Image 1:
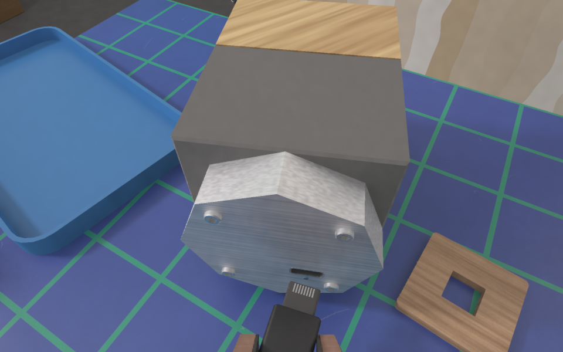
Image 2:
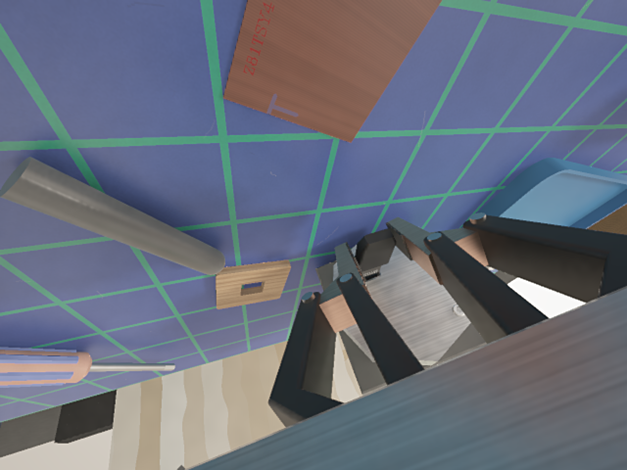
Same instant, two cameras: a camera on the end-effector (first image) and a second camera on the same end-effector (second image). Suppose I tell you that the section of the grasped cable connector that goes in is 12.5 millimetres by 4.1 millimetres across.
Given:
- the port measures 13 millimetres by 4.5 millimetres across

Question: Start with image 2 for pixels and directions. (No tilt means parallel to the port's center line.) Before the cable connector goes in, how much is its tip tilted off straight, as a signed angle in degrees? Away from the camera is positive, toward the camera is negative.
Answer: -3°

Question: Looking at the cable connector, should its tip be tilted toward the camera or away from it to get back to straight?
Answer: away

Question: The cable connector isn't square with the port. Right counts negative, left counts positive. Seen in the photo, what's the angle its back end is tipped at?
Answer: -8°

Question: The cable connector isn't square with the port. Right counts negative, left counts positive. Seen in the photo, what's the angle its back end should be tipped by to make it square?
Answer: 8°
